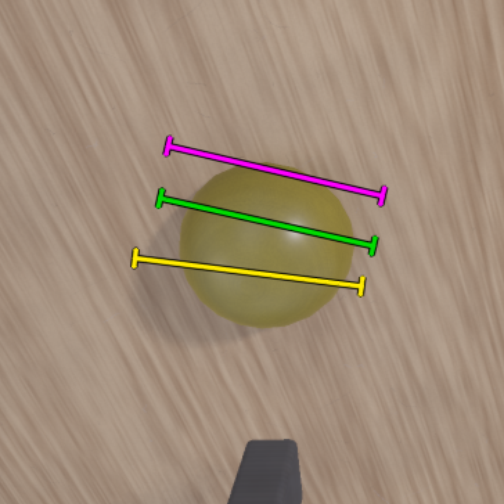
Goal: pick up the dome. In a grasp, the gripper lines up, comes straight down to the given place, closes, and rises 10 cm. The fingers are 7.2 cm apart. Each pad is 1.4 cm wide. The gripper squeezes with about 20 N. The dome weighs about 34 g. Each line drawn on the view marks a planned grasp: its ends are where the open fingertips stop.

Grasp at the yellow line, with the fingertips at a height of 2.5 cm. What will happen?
It slips out of the fingers as they lift.
